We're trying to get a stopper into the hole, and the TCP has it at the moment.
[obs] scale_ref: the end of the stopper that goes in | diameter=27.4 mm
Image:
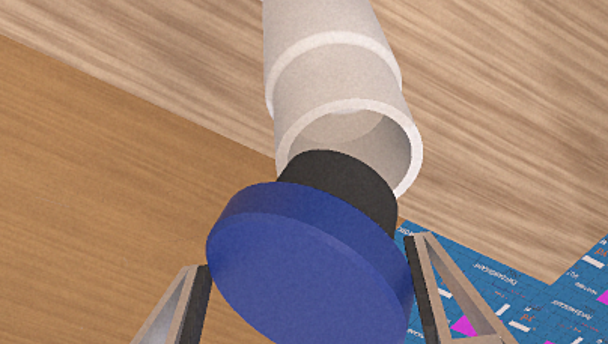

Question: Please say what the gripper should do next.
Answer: Tilt the stopper's rear end 27° right, pivoting on its leading end. Move the stopper 3.9 mm right and 1.7 mm to the near side. Then guide it straight in.
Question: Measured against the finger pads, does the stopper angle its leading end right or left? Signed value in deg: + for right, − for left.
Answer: 23
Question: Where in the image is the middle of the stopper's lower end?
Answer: (338,195)
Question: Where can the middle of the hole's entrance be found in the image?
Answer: (349,160)
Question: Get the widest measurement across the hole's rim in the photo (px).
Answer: 126
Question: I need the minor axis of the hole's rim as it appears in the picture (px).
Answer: 98
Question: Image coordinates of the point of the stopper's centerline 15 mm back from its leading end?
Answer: (314,255)
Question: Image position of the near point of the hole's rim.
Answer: (339,110)
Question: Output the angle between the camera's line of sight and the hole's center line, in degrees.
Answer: 42
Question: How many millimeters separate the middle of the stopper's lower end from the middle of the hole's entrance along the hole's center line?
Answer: 7.8 mm
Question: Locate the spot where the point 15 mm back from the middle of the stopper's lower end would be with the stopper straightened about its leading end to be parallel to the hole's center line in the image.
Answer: (350,256)
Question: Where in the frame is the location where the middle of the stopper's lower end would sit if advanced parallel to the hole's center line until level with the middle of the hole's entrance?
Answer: (334,169)
